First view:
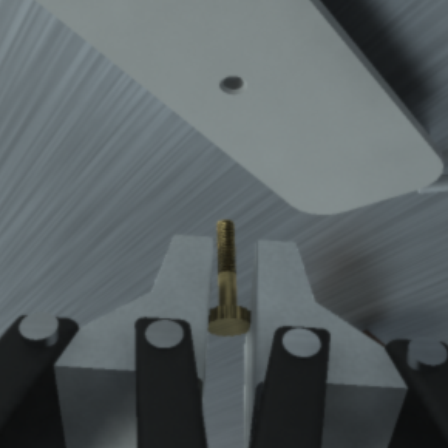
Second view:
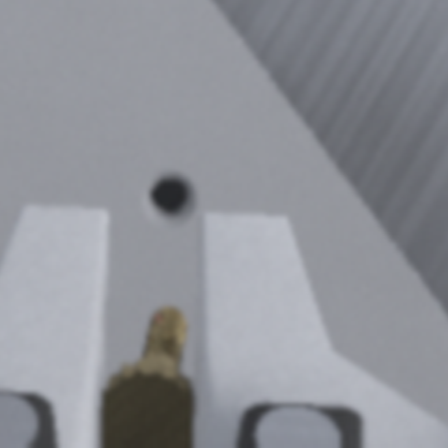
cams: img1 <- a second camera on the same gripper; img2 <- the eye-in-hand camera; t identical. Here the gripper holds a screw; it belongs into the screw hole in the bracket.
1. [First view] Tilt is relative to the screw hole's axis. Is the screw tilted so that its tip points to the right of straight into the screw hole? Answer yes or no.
no
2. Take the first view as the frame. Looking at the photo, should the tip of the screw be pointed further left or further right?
It should be pointed further right.
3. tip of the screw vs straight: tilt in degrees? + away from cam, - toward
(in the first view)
+2.5°
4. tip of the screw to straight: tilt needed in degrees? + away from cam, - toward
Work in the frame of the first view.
-2.5°
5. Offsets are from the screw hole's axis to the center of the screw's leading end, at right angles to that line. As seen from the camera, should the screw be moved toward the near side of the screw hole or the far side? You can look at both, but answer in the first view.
far
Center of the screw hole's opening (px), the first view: (233, 85)
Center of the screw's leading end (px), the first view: (225, 223)
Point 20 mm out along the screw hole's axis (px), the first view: (228, 174)
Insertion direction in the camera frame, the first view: [0.06, -0.88, 0.47]
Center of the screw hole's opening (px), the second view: (169, 199)
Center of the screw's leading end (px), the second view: (168, 324)
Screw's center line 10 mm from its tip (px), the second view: (158, 375)
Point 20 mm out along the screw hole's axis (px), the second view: (169, 257)
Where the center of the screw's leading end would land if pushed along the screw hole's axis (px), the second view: (168, 221)
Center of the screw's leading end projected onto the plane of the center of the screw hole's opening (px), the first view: (233, 78)
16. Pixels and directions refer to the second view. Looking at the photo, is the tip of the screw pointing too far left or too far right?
It's pointing too far right.
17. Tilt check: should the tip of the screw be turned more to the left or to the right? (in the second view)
left
